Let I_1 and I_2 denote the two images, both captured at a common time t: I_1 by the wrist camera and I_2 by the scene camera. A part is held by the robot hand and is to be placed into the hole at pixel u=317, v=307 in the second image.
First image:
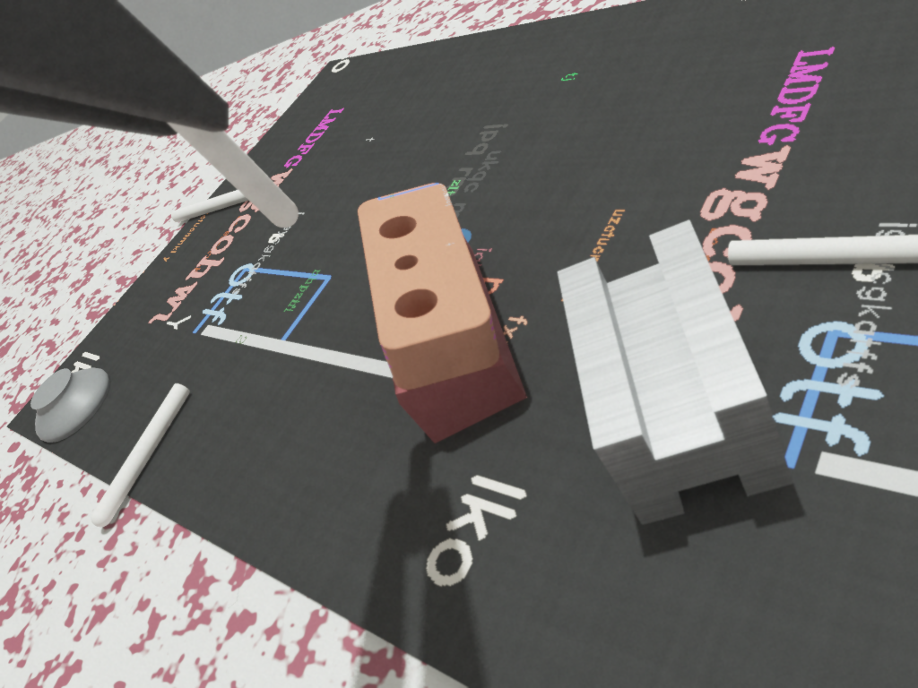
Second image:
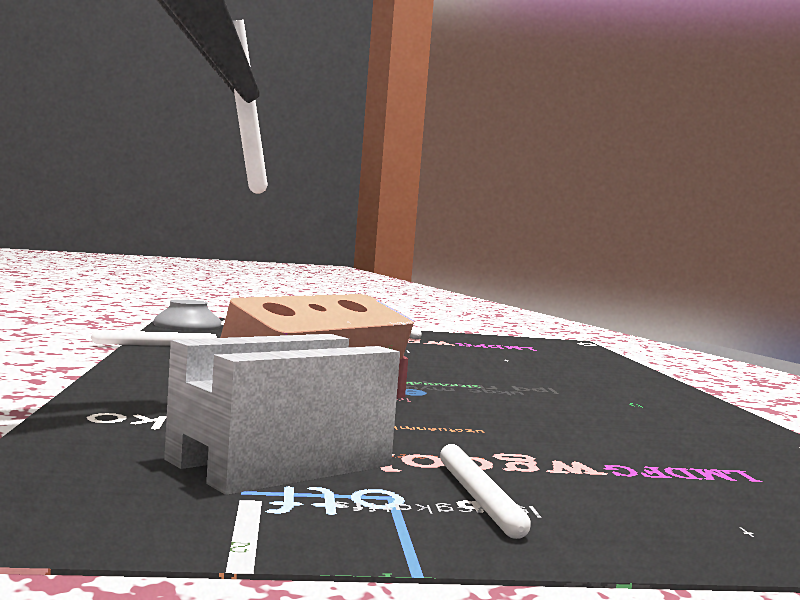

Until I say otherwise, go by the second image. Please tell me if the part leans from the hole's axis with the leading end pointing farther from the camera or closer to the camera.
farther

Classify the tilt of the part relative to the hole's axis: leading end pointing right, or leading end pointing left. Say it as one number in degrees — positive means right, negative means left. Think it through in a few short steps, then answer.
Leading end at [259, 193]
50 mm back along its center line: [239, 60]
If it were straight, that would be at [292, 65]
The difference has a component of 52.4 px left
At about 2.75 px/mm, that's 52.4 / 2.75 = 19.1 mm
Its tail end leans asin(19.1 / 50) = 22° that way, so its leading end points right
Final answer: +22
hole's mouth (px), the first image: [406, 262]
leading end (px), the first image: [291, 220]
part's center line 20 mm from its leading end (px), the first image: [243, 174]
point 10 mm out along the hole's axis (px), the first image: [398, 236]
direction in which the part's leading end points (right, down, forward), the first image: [0.36, 0.41, 0.84]
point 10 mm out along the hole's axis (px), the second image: [324, 284]
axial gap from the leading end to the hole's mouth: 38.8 mm
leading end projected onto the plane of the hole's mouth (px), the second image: [235, 285]
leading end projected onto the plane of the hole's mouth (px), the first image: [336, 330]
